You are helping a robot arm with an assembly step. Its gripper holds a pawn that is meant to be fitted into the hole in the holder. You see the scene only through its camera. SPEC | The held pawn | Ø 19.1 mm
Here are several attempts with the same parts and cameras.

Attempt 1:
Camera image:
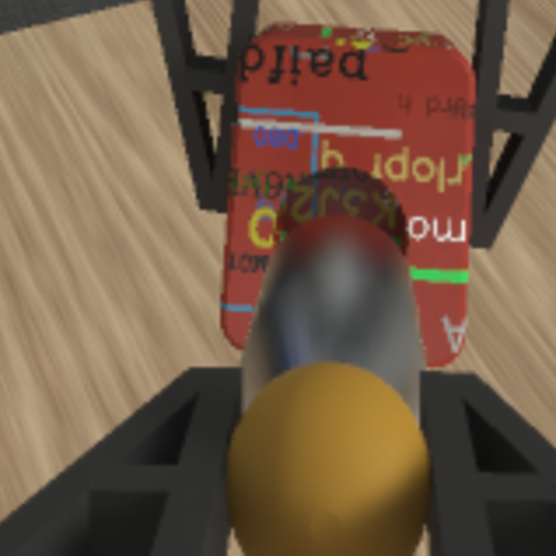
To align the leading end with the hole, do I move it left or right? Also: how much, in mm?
0.0 mm
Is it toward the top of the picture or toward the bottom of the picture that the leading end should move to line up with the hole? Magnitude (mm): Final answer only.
0.0 mm

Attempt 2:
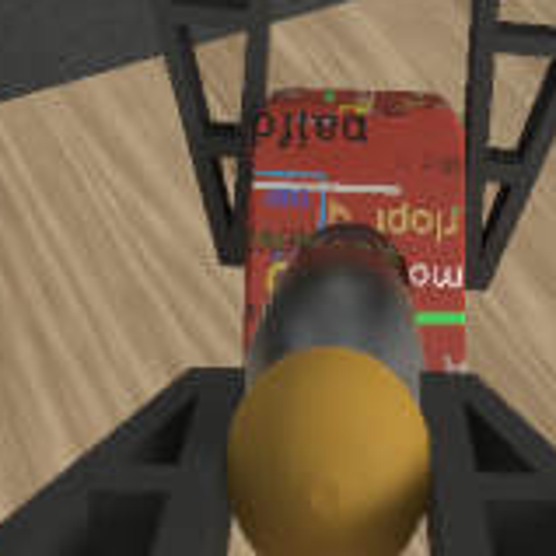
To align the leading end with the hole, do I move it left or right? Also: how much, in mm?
0.8 mm right
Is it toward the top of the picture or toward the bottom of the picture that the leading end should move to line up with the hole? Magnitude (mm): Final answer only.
7.6 mm down

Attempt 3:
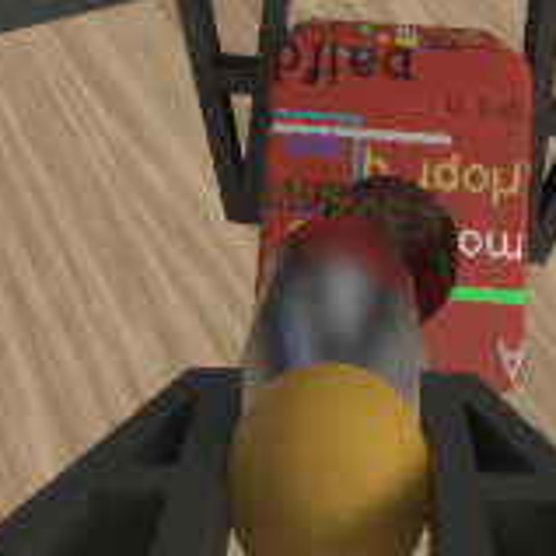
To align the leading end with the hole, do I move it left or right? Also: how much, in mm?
6.2 mm right
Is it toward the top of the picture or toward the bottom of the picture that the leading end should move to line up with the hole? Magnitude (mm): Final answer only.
1.9 mm up

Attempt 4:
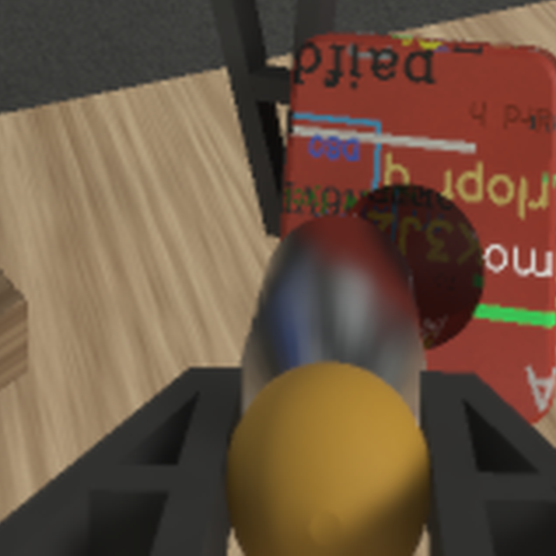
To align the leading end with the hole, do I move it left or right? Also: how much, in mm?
7.8 mm right
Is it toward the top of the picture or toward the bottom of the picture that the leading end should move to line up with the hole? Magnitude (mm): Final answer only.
2.4 mm up
